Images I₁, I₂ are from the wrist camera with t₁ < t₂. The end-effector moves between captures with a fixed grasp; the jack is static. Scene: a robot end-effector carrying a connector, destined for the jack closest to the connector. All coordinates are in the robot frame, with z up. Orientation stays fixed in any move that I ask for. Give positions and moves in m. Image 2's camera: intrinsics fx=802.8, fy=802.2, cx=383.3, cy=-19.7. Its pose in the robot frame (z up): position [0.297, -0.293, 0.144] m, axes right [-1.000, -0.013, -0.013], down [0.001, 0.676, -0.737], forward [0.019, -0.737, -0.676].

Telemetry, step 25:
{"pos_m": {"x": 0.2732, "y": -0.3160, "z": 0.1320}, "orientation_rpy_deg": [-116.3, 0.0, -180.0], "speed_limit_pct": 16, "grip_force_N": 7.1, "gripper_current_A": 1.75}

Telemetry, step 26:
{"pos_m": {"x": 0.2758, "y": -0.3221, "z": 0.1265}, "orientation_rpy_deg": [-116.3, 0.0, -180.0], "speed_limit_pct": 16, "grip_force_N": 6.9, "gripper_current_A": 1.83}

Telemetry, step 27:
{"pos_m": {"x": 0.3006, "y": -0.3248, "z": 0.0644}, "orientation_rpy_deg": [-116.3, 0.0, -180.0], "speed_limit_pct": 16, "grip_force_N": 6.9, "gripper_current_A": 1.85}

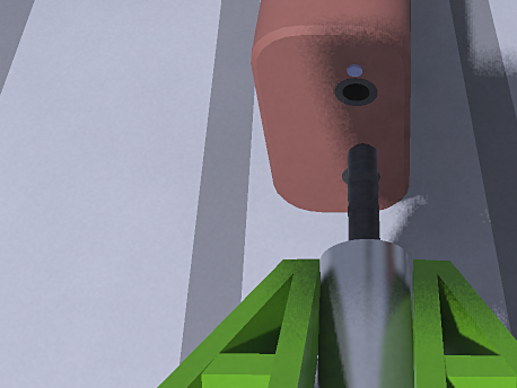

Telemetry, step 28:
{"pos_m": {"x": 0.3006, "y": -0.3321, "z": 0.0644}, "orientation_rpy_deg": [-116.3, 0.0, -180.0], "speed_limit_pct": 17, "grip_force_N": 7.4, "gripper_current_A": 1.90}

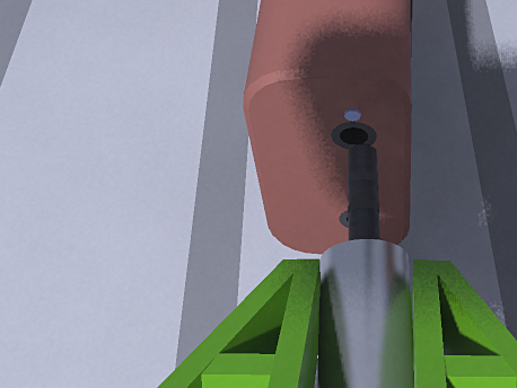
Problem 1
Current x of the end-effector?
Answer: 0.3006 m

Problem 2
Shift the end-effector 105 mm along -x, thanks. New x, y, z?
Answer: {"x": 0.1956, "y": -0.3321, "z": 0.0644}
